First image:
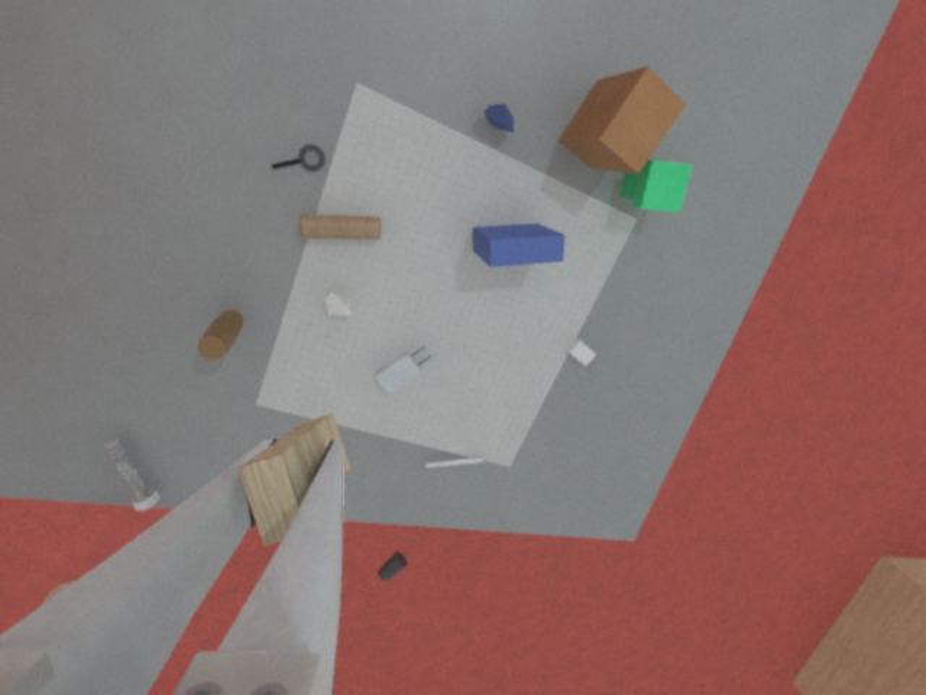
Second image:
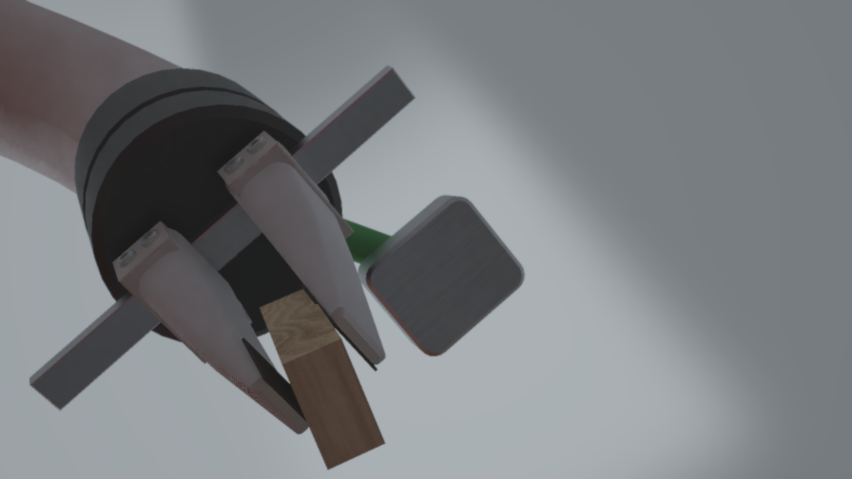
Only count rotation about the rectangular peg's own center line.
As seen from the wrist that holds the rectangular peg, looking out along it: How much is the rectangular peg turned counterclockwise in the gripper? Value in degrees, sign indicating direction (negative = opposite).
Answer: 19
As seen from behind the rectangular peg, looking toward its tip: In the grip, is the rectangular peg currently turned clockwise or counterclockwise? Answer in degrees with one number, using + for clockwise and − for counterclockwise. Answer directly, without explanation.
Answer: -19
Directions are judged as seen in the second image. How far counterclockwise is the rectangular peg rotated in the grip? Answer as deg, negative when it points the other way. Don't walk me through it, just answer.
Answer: -19
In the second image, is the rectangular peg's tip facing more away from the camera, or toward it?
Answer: Toward
